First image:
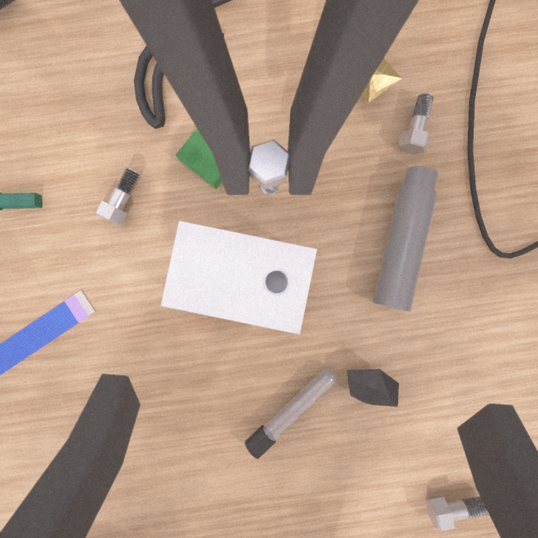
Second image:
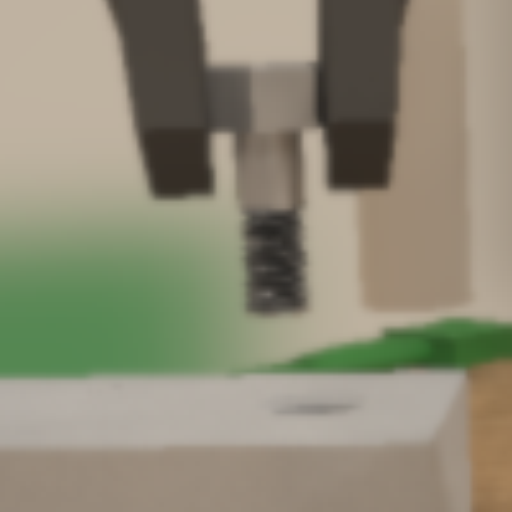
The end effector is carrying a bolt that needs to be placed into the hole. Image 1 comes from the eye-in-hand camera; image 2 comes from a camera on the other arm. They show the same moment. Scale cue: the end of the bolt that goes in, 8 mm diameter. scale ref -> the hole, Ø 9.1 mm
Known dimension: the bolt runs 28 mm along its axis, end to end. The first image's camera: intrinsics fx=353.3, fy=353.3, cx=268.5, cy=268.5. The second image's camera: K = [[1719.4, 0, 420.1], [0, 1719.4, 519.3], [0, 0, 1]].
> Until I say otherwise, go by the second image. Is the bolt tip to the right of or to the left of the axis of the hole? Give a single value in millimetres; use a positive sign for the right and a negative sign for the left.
-3.3
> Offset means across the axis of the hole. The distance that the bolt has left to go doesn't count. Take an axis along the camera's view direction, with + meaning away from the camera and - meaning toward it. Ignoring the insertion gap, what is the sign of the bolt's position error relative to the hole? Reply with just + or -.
+
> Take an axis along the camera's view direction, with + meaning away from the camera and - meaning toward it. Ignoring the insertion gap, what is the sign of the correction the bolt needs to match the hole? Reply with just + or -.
-
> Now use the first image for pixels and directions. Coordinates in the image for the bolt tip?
[268, 184]
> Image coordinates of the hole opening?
[276, 281]
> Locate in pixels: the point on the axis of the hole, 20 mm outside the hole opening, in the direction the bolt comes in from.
[278, 282]
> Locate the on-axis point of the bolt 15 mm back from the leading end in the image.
[268, 173]
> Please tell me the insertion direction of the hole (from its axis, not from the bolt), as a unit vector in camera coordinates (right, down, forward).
[0.00, 0.03, 1.00]
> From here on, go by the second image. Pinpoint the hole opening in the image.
[315, 403]
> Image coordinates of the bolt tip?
[277, 311]
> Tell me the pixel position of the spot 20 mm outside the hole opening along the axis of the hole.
[303, 187]
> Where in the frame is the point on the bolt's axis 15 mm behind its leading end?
[270, 178]
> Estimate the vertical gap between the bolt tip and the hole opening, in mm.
3.7
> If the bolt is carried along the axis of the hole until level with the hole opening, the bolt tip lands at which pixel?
[279, 343]
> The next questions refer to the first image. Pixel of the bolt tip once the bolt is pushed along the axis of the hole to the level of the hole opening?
[268, 187]
